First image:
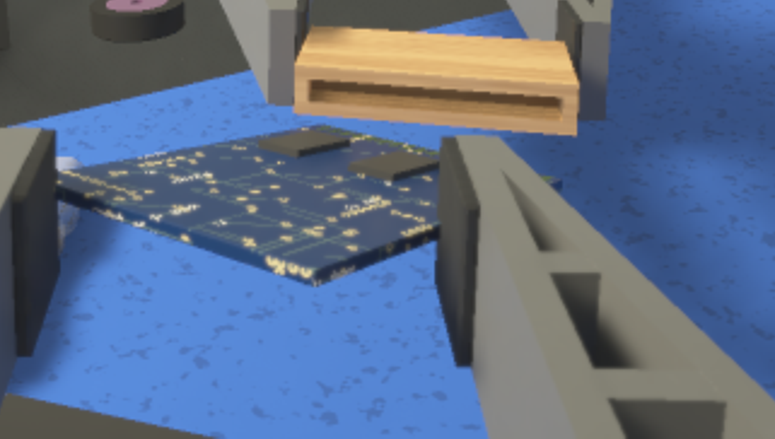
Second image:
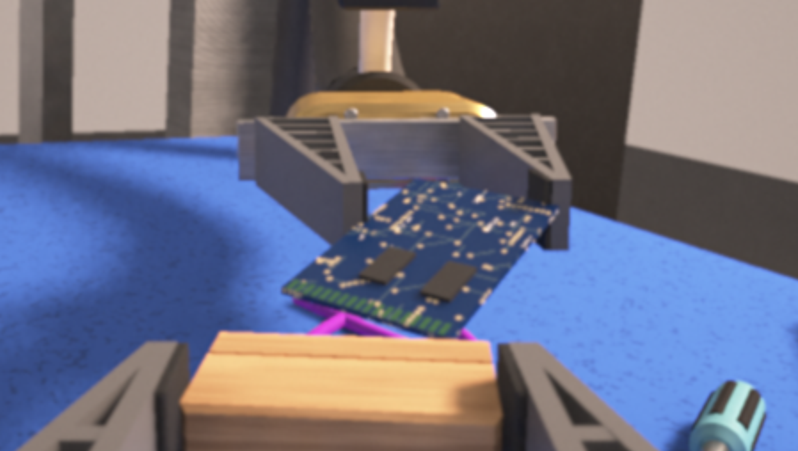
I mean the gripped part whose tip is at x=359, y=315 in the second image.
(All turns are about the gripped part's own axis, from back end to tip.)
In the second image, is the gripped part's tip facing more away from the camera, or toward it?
toward

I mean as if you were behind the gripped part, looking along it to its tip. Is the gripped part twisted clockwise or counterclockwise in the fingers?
clockwise

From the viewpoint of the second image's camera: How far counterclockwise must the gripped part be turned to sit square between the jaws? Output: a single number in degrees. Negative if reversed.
-6
